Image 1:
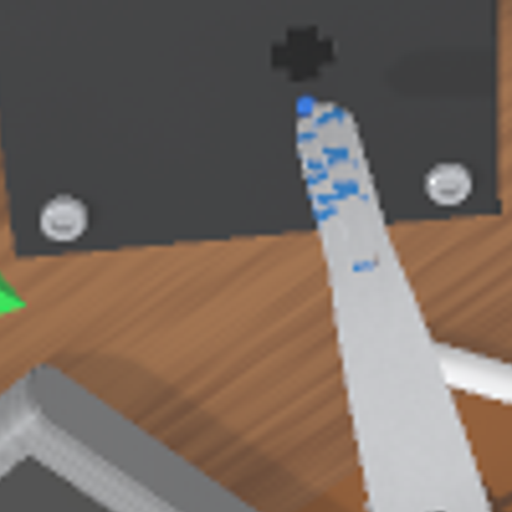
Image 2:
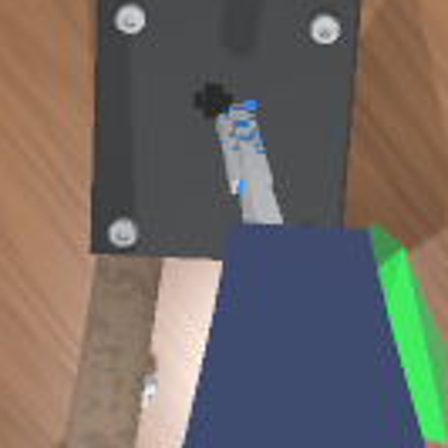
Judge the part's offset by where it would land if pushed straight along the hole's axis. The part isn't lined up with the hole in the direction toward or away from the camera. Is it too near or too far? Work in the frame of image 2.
Too near

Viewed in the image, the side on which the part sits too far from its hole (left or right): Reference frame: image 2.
Right

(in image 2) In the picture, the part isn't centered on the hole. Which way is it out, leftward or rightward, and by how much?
Rightward, 3.5 mm

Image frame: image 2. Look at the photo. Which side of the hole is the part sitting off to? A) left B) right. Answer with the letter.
B

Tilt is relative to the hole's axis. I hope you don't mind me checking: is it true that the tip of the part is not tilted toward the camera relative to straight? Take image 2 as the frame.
Yes

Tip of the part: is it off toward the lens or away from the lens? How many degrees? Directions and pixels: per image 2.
Away from the lens, 9°

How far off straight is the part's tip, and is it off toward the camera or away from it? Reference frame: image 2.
9°, away from the camera

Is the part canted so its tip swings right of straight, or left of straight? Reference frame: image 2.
Left

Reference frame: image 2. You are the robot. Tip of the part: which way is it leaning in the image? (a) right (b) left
b

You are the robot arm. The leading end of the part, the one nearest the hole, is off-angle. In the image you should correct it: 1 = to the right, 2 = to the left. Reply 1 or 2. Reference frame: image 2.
1
